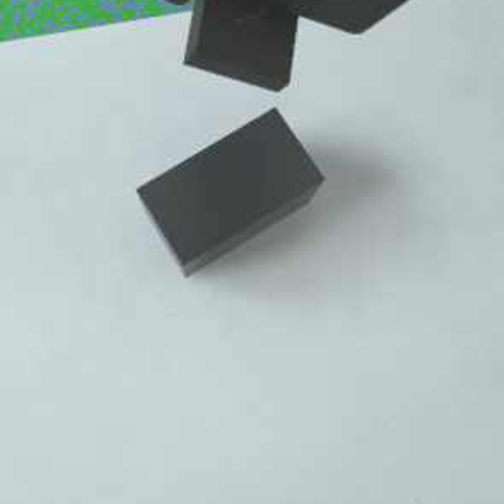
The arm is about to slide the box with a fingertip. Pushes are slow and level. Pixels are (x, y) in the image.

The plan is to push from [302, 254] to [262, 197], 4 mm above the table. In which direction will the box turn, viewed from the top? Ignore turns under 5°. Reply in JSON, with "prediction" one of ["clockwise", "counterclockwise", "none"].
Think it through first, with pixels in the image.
In the image, it goes mostly up.
The center of mass is at [228, 196]. Projected to the push's height, it's at [226, 205].
The push's line passes right of the center of mass.
Pushing up, right of the center of mass, turns it counterclockwise.
Answer: {"prediction": "counterclockwise"}
